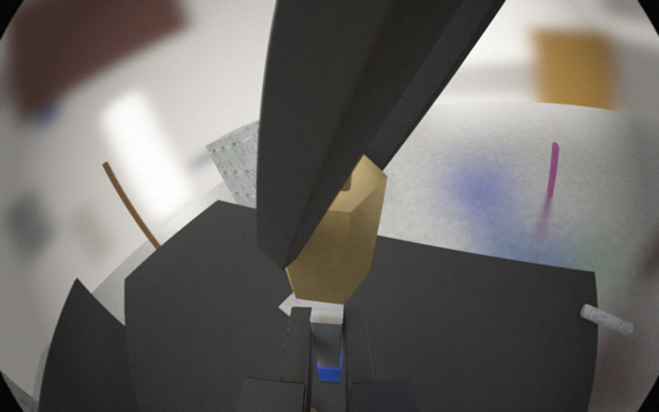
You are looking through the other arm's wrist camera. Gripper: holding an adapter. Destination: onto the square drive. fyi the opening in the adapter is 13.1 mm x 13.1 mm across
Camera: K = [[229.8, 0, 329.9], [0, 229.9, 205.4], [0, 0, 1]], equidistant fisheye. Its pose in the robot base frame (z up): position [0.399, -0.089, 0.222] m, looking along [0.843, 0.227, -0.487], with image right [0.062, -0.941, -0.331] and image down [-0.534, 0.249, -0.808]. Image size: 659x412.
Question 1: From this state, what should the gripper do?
Swing the adapter's rear end 8° further from the camera, pivoting on its leading end. Roll it 3° anticlockwise, as seen from its rear end. Then slide it straight on.

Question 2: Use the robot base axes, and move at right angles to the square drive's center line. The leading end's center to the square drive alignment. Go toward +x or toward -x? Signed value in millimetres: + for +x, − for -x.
0

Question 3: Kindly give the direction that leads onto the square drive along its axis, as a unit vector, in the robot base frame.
[0.01, 0.32, -0.95]

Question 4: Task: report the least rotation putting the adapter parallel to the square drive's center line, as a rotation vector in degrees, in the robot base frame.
[-1, 7, 2]

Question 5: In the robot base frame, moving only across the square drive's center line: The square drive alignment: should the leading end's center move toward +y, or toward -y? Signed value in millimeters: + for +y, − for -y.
0

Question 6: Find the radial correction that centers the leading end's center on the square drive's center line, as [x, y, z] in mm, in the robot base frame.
[0.0, 0.0, 0.0]

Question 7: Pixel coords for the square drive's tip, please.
(327, 310)

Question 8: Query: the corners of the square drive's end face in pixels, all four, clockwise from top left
(314, 296), (344, 298), (342, 324), (309, 321)

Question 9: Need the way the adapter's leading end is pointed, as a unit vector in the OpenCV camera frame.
[0.01, 0.76, 0.65]

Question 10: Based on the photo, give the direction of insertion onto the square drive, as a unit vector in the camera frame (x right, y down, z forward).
[0.02, 0.84, 0.54]

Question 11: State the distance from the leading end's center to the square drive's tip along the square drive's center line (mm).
26 mm

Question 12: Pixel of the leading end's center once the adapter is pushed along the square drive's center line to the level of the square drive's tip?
(327, 309)

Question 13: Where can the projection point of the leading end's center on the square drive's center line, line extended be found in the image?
(325, 269)

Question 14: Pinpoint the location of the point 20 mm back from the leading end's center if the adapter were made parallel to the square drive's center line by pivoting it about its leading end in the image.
(323, 219)
